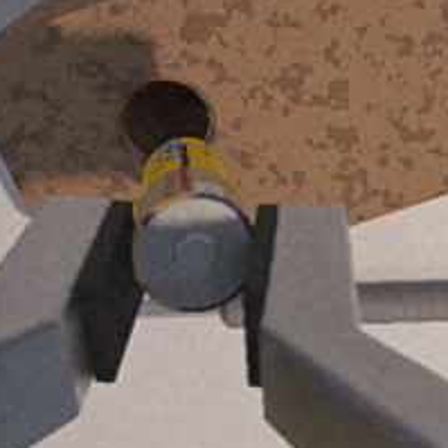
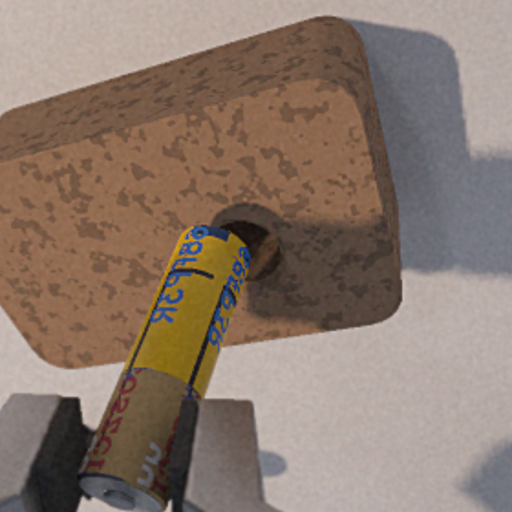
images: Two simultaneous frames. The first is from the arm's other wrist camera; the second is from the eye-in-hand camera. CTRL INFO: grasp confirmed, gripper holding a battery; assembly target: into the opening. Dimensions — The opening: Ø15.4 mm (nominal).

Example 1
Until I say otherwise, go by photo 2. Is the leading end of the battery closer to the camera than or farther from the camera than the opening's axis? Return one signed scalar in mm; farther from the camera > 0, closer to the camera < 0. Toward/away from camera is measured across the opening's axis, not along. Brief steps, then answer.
Photo 2: leading end at (215, 250), opening at (242, 256)
Photo 1: leading end at (185, 177), opening at (165, 122)
Let g be the gap along the axis, d the offset away from photo 2's camera, and s the offset to the right in photo 2
s ≈ -5.6 mm
In photo 2 it looks 0.2 mm out along the axis: 0.6 g + 0.8 d + 0.03 s = 0.2
In photo 1 it looks 7.9 mm out along the axis: 0.35 g - 0.93 d + 0.12 s = 7.9
Solving: g = 8.6 mm, d = -6.0 mm
So: -6.0
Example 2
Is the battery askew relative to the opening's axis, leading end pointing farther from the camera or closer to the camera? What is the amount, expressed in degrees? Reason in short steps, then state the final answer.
If it were straight, the battery would be seen about 37° from end-on
It's seen about 51° from end-on
Its rear end leans 51 - 37 = 14° farther from the camera, so its leading end points closer to the camera
So: 14 deg closer
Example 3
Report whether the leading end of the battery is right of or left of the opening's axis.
left
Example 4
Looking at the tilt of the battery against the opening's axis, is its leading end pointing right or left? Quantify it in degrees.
4 deg right
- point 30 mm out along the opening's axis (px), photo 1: (141, 190)
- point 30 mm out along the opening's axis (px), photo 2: (217, 358)
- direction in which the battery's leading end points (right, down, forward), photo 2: [0.25, -0.80, 0.55]
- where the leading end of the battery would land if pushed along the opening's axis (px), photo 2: (222, 225)
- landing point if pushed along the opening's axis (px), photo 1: (189, 159)
